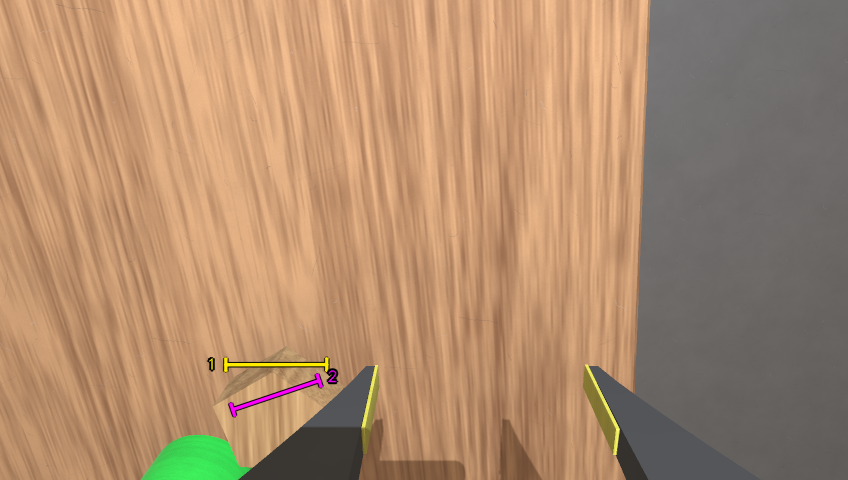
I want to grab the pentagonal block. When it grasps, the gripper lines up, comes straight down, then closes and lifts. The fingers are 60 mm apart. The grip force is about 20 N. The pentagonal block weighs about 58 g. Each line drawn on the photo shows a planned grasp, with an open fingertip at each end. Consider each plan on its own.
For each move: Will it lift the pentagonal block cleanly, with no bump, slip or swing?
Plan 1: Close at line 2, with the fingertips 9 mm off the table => No
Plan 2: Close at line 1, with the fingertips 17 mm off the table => No
